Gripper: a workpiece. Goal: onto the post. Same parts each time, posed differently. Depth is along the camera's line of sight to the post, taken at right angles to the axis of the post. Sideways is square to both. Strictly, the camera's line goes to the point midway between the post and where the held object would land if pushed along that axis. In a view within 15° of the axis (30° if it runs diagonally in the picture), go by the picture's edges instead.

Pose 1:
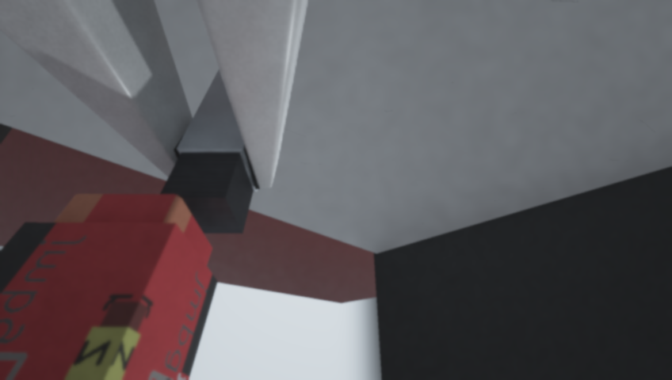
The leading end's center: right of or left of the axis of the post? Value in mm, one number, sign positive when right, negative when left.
-12.5
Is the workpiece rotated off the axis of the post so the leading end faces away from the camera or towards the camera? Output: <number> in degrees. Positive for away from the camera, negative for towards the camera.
2

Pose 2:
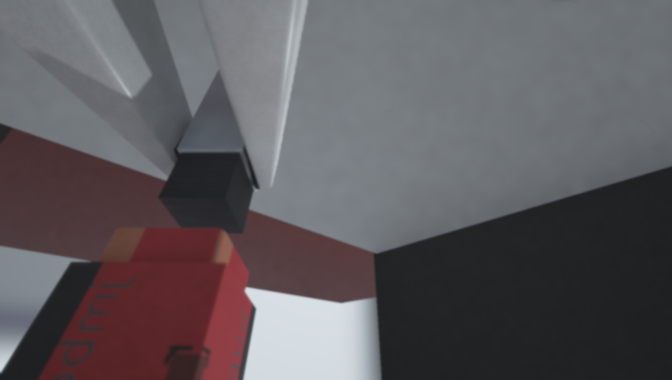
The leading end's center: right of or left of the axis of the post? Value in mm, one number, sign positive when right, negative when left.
0.0
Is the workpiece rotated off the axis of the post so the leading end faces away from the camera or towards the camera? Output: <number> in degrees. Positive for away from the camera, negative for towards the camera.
0
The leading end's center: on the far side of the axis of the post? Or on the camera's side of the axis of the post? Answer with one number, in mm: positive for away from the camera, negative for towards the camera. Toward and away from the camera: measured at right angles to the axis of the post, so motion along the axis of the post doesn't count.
0.0

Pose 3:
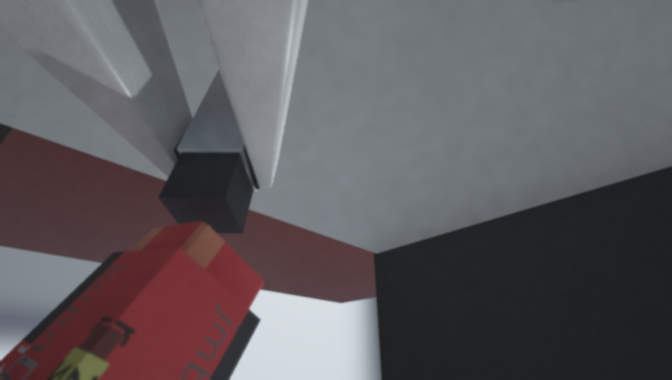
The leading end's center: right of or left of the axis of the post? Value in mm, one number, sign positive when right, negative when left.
5.0
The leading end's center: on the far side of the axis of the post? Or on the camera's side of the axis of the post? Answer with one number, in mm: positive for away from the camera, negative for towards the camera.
3.2

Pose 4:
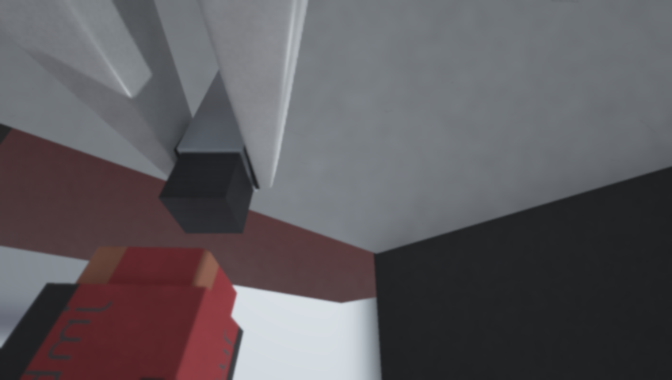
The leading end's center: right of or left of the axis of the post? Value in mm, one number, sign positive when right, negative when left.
-1.9
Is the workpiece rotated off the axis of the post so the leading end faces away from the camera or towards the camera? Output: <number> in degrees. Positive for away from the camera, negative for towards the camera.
1
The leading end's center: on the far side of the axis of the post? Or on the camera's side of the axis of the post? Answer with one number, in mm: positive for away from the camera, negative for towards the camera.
1.8

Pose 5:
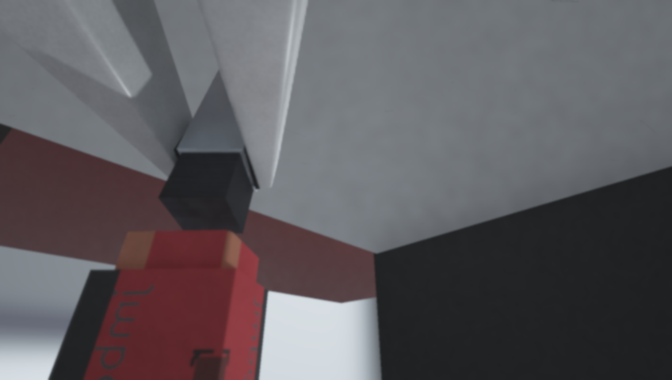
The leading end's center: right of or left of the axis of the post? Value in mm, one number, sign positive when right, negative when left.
2.2
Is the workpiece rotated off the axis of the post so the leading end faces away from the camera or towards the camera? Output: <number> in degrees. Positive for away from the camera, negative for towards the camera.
-10
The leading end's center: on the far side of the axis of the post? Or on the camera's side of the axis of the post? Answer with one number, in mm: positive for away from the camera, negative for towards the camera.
1.0

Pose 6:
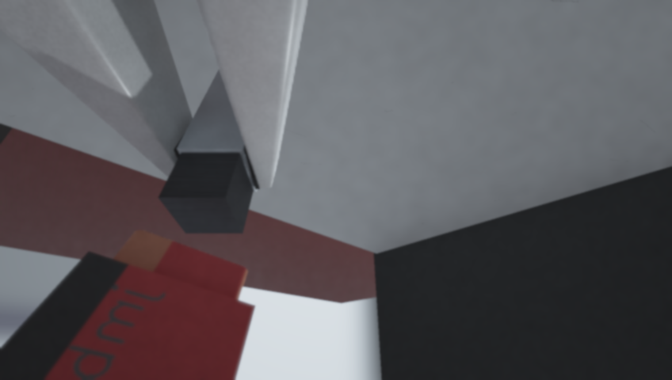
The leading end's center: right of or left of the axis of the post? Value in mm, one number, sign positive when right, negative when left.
0.4
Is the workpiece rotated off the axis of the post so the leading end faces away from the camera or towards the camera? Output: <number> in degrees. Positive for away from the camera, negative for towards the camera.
12
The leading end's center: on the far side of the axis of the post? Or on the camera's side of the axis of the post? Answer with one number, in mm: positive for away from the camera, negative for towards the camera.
-0.2

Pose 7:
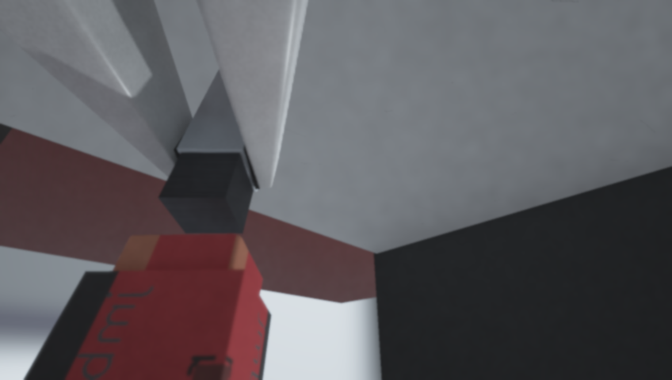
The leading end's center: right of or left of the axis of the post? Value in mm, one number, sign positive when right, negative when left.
4.0
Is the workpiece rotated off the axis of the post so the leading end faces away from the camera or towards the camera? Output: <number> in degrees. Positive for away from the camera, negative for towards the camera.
1
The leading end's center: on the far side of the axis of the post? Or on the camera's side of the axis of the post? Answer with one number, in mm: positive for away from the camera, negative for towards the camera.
-2.3

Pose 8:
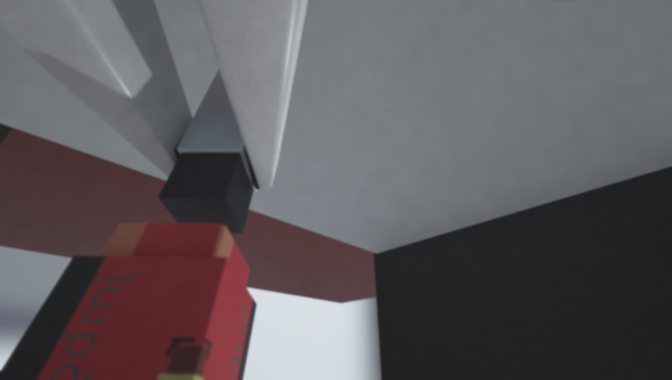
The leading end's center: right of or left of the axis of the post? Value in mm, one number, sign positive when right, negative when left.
-0.1
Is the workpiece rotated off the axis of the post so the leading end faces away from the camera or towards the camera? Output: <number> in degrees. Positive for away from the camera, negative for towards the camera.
0
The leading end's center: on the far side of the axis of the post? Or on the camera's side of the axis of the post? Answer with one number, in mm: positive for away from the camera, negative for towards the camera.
-0.1
